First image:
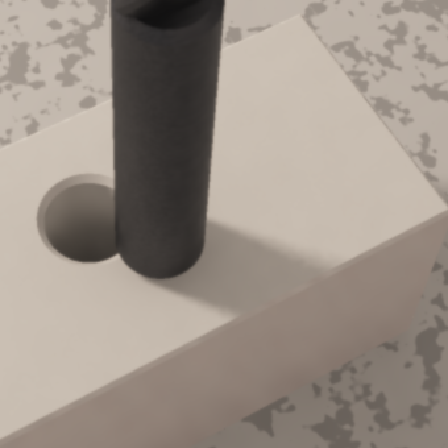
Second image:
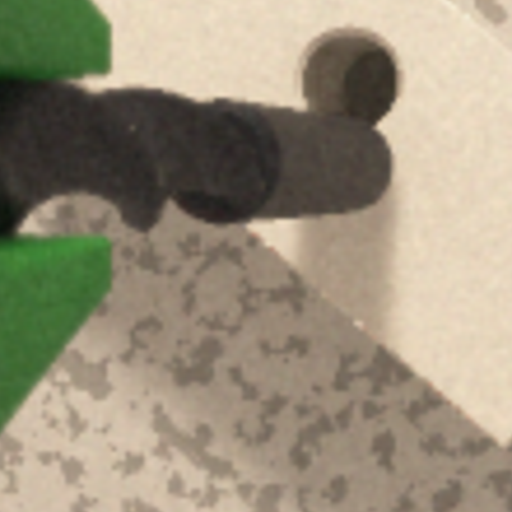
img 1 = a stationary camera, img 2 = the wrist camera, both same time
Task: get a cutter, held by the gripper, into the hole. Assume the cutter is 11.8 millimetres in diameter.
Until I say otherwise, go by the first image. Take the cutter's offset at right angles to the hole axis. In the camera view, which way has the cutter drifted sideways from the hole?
To the right
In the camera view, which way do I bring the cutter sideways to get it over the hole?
To the left
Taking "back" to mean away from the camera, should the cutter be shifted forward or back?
back
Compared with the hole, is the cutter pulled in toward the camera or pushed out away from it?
Pulled in
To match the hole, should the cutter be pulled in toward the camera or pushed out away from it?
Pushed out
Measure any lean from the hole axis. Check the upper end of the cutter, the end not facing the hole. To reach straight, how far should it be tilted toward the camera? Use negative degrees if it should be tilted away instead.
-3°
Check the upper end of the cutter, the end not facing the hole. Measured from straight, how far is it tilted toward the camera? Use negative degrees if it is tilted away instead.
3°
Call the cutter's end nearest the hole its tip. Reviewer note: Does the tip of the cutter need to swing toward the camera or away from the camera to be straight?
The tip needs to swing 3° toward the camera.
